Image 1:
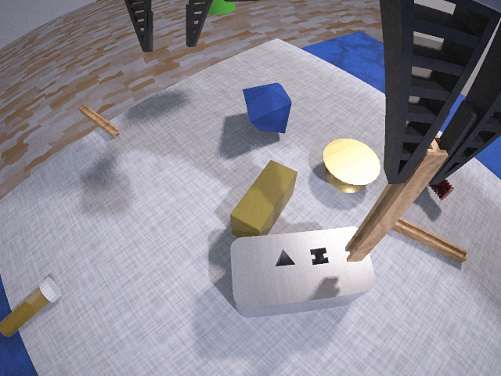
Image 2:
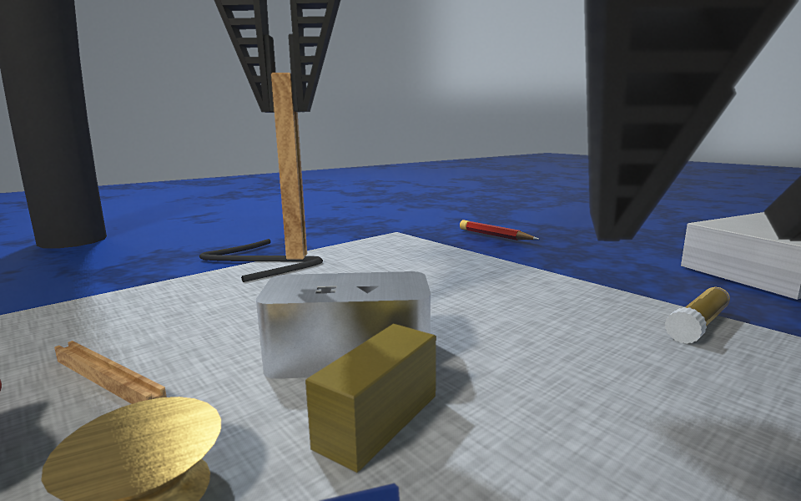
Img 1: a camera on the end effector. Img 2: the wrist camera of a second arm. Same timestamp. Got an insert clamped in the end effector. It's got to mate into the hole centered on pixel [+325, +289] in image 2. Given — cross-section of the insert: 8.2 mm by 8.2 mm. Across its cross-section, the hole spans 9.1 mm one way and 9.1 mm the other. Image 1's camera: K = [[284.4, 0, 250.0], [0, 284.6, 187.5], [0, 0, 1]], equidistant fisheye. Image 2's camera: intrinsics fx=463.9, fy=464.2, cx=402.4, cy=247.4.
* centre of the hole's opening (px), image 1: (319, 256)
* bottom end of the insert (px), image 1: (352, 254)
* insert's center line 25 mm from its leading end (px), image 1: (369, 233)
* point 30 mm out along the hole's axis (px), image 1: (332, 232)
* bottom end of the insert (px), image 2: (297, 257)
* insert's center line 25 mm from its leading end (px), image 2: (293, 206)
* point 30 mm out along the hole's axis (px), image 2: (322, 228)
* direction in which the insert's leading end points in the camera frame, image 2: [0.01, 0.96, 0.27]
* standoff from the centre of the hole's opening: 14 mm
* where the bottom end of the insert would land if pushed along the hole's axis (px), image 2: (299, 285)
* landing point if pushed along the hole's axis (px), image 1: (344, 264)

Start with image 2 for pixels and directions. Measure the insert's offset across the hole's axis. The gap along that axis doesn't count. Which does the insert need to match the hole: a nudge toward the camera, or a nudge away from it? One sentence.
It needs a nudge toward the camera.

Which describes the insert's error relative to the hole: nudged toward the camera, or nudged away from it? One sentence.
It's nudged away from the camera.

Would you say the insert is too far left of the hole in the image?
Yes

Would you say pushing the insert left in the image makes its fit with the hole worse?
Yes

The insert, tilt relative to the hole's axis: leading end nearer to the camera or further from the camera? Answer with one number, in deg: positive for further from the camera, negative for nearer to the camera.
0

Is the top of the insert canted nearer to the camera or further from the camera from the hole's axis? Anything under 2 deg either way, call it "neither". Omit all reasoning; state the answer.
neither

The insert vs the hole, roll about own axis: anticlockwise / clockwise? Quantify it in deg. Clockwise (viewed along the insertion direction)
5 deg clockwise

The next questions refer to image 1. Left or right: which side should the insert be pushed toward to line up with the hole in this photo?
left

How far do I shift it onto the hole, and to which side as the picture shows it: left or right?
14 mm to the left
